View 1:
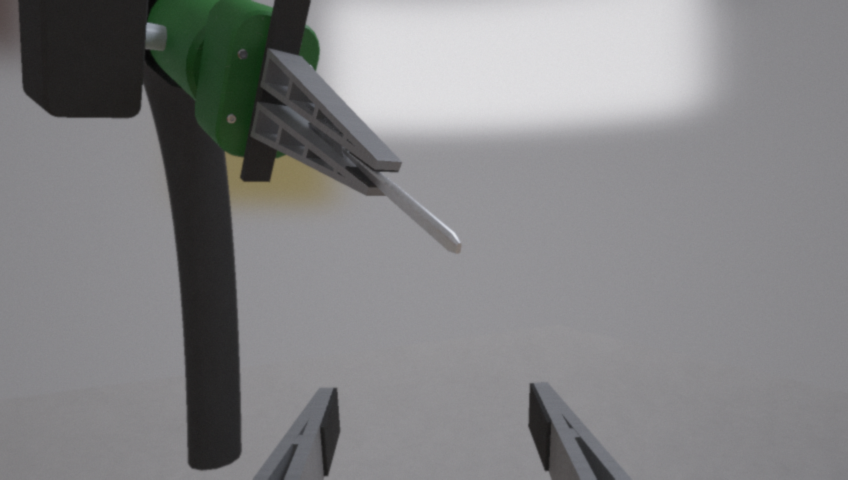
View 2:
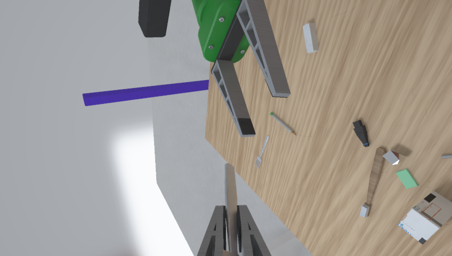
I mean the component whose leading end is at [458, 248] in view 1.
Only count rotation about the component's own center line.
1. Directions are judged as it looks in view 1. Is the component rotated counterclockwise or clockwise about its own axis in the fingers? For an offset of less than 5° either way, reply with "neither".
Counterclockwise

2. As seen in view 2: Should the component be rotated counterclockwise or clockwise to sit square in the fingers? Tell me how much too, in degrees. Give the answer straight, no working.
27° counterclockwise

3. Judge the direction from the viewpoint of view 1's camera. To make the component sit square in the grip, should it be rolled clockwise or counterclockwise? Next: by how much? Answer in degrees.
27° clockwise
